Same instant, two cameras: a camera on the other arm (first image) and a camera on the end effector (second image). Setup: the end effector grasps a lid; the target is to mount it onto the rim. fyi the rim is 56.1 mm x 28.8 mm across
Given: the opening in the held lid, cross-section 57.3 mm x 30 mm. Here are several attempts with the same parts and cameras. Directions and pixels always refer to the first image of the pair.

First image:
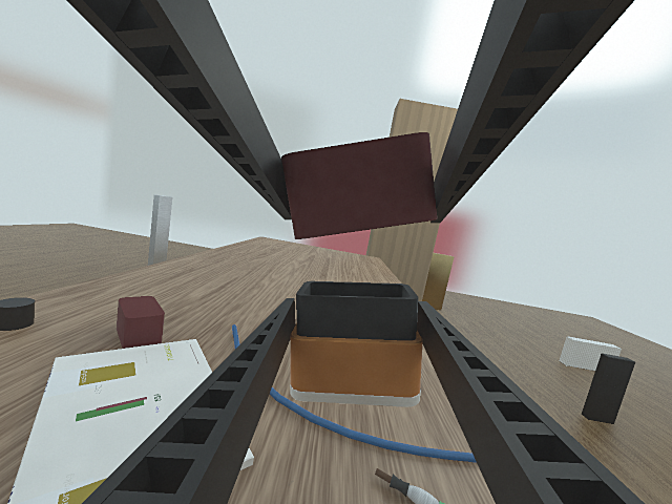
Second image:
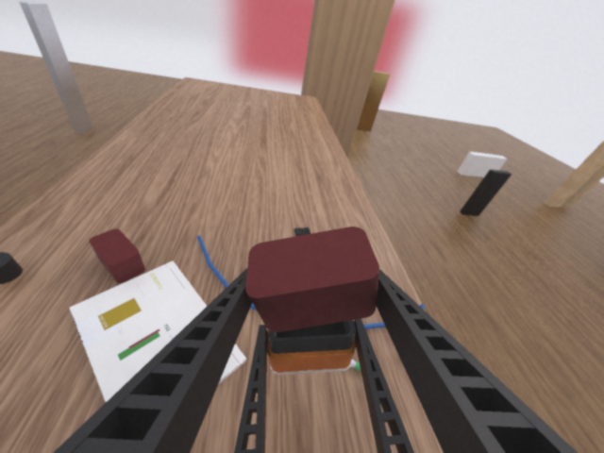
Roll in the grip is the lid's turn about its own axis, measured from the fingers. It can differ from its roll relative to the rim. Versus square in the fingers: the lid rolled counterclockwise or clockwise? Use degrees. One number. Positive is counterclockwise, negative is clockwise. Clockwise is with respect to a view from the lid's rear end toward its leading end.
+8
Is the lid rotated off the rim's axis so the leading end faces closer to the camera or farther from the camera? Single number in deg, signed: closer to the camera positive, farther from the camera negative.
-1
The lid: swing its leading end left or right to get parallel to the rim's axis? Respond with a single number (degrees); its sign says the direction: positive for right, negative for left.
-9
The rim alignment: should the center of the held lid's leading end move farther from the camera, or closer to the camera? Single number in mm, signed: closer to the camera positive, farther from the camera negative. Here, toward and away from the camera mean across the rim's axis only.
-4.2

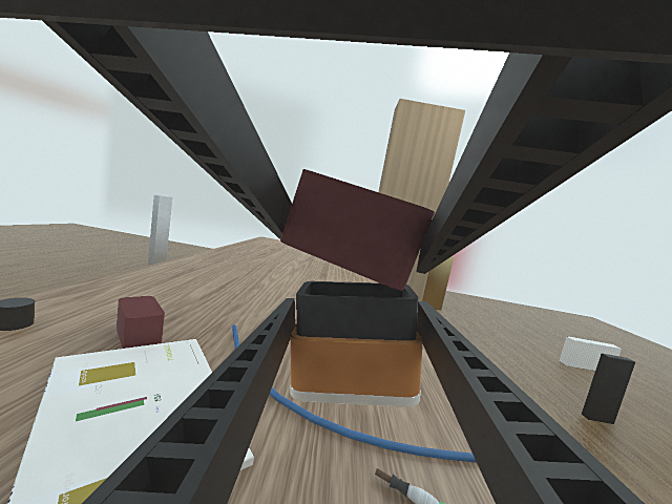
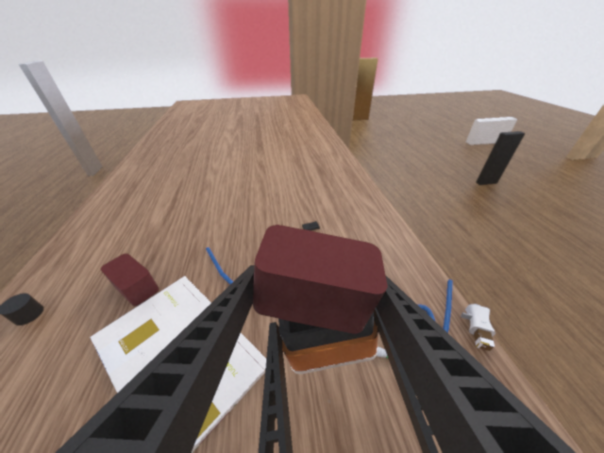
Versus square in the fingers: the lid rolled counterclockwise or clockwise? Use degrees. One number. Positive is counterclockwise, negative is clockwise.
-5
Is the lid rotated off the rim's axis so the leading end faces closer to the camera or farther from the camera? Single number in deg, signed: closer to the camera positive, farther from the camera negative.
0
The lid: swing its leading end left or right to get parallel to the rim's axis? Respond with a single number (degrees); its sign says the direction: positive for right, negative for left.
+19
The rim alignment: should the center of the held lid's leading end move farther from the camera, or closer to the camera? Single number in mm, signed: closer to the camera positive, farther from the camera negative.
-1.1
